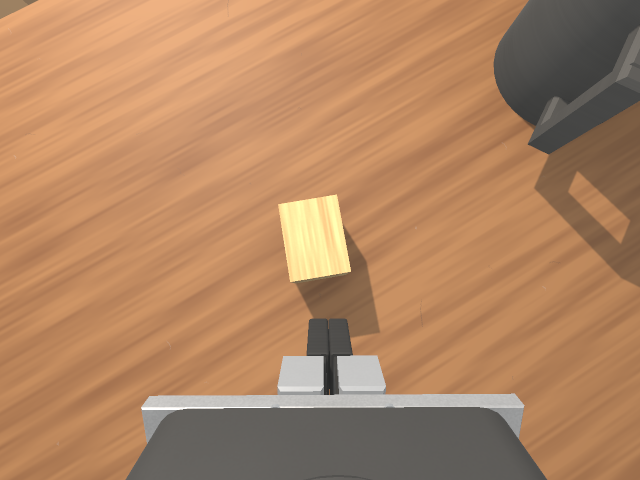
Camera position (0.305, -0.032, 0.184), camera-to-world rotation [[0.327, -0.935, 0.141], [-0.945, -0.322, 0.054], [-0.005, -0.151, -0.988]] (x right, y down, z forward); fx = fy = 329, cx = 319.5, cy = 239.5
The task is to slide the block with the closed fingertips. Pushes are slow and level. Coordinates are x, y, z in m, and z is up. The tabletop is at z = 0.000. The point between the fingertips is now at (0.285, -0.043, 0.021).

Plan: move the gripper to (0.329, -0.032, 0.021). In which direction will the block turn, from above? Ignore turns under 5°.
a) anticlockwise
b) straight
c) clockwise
a

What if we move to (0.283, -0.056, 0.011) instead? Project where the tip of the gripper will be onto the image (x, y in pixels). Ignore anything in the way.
(350, 348)

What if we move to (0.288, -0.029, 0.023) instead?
(303, 322)

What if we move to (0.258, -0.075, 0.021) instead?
(375, 418)

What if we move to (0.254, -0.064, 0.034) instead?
(352, 431)

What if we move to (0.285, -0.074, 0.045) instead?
(402, 372)

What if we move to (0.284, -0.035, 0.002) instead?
(313, 329)
